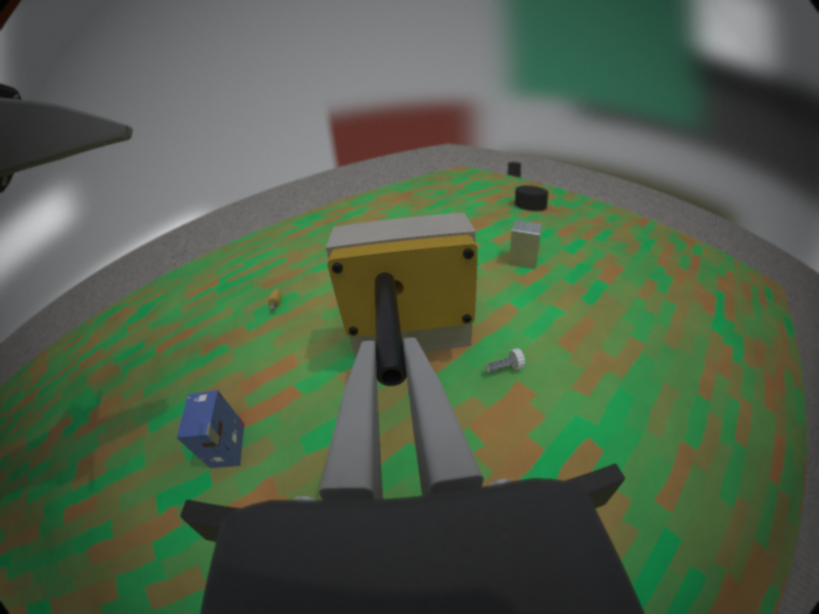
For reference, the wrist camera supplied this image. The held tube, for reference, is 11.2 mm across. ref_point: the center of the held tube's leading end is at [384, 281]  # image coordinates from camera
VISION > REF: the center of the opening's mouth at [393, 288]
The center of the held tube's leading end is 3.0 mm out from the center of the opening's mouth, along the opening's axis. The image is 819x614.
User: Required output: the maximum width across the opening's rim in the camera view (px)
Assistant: 20 px
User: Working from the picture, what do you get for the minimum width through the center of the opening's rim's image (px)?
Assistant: 17 px
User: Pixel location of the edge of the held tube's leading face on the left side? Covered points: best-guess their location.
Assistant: [374, 281]
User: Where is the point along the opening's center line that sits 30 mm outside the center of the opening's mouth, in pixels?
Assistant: [395, 321]
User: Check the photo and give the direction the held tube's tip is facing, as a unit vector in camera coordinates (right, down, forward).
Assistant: [-0.10, -0.54, 0.84]
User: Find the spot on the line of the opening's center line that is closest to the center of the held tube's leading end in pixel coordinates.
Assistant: [394, 291]
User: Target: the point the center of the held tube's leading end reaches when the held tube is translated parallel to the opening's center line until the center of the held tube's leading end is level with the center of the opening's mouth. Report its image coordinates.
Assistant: [384, 278]
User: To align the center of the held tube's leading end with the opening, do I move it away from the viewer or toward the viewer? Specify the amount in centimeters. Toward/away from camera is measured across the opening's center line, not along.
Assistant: away, 0.68 cm
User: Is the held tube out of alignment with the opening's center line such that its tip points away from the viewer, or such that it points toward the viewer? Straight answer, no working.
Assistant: away
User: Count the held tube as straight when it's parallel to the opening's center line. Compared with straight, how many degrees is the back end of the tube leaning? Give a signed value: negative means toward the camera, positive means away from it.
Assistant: -4°
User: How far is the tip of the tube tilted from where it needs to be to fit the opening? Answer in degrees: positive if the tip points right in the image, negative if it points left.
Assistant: -2°
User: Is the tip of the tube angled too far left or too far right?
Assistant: Too far left
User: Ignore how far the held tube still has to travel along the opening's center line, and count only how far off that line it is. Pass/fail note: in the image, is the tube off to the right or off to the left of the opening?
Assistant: Off to the left
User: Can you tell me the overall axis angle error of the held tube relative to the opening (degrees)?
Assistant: 5 deg
